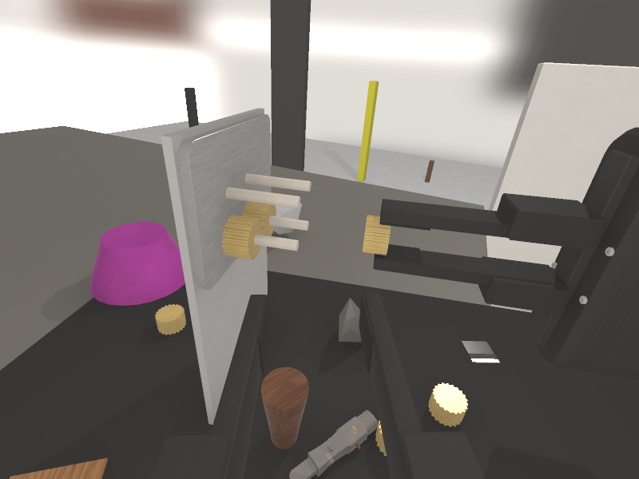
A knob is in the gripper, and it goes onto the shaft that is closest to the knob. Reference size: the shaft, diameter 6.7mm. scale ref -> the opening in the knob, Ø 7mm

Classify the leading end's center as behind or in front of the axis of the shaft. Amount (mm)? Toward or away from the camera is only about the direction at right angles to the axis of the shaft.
Hard to tell from this view: somewhere between 4.0 mm in front and 12.0 mm behind. A closer look or another angle would help.
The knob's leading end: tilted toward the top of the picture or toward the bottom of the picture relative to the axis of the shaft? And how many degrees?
1 degree down
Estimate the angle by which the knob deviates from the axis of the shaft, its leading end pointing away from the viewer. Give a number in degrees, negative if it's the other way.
+1
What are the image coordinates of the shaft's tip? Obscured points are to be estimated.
(307, 225)
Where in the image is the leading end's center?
(364, 233)
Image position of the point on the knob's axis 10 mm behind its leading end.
(379, 235)
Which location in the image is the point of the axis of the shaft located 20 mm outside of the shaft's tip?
(336, 229)
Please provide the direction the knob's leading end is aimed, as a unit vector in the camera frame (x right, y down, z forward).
[-0.98, -0.13, 0.16]
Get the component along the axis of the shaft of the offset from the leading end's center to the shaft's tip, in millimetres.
39.2
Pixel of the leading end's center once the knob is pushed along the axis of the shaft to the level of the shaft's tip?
(310, 225)
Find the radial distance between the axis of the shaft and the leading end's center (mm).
8.9
